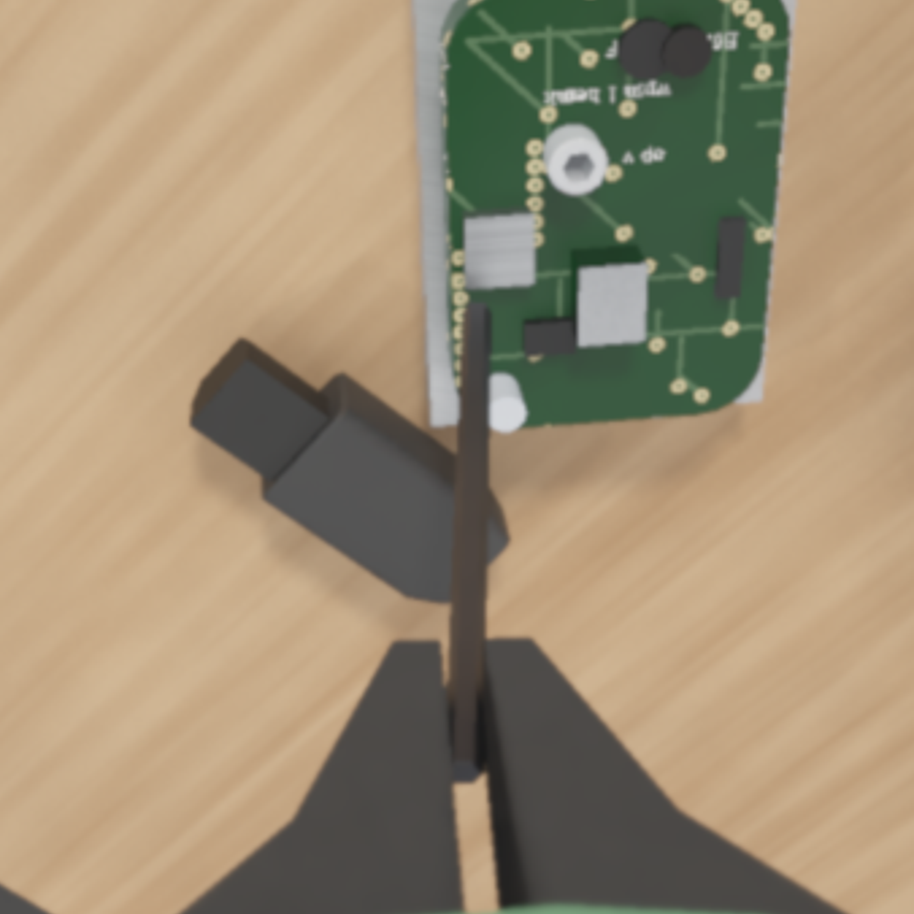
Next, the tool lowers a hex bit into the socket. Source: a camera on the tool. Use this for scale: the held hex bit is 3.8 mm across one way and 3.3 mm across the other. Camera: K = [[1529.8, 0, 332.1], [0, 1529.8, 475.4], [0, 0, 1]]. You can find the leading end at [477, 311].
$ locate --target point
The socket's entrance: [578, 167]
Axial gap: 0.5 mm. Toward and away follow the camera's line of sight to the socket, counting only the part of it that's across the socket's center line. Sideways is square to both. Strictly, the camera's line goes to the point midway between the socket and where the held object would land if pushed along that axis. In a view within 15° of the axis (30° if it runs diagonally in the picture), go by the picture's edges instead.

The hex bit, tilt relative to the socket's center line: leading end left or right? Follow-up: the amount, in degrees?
Right, 10.8 degrees
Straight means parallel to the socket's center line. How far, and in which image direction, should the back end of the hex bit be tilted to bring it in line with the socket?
10.8° to the right
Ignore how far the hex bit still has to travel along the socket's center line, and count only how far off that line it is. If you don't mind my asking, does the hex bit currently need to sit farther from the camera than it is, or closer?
closer
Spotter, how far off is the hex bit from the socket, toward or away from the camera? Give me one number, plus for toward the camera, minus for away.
-12.8 mm
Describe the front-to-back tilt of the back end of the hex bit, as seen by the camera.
Leaning away from the camera
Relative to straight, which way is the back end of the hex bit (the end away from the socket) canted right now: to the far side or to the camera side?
Far side
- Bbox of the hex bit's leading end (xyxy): [463, 301, 491, 322]
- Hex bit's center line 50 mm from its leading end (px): [468, 595]
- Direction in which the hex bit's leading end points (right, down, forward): [0.09, -0.67, 0.74]
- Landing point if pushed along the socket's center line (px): [476, 310]
